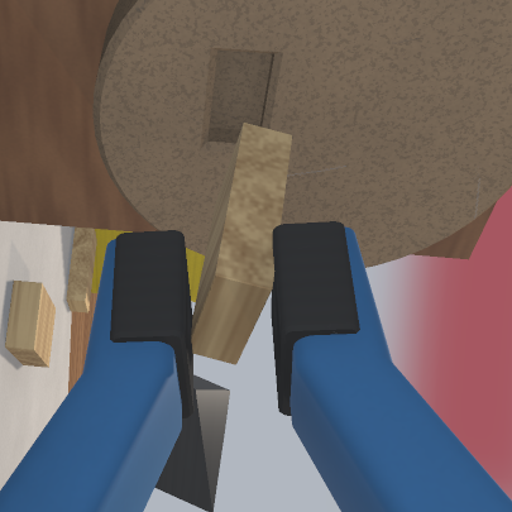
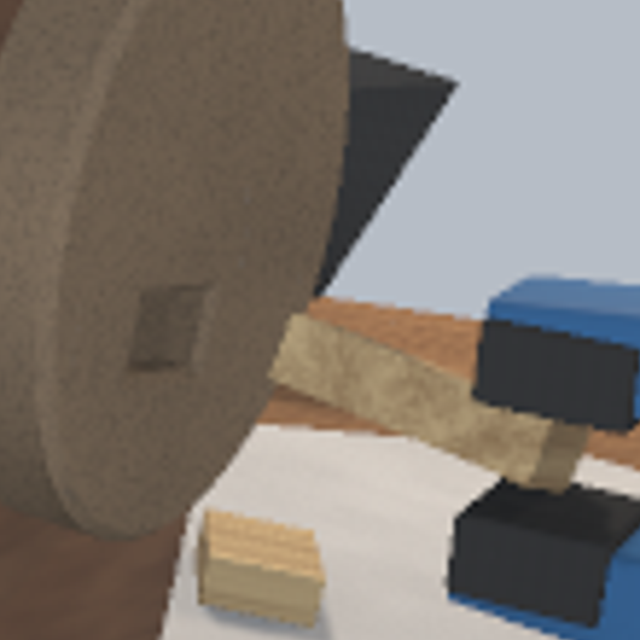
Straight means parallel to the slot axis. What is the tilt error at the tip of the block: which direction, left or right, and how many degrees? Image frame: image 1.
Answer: Right, 6°

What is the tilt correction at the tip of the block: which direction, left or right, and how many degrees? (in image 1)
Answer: Left, 6°

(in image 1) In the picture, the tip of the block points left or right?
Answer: right

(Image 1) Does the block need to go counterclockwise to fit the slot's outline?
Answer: Yes

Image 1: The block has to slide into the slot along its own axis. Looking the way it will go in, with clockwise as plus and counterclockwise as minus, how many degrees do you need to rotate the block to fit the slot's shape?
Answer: -9°

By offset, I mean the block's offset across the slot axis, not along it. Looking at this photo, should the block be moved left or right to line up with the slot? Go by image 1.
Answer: It should be moved left.

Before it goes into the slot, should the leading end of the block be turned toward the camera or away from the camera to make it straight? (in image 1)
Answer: toward

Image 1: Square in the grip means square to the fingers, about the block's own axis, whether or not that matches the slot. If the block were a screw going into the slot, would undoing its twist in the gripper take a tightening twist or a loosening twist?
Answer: It would take a loosening twist of 16 degrees.

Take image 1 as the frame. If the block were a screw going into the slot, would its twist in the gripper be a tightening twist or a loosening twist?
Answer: It would be a tightening twist of 16 degrees.

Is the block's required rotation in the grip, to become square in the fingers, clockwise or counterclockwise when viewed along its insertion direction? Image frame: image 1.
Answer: Counterclockwise
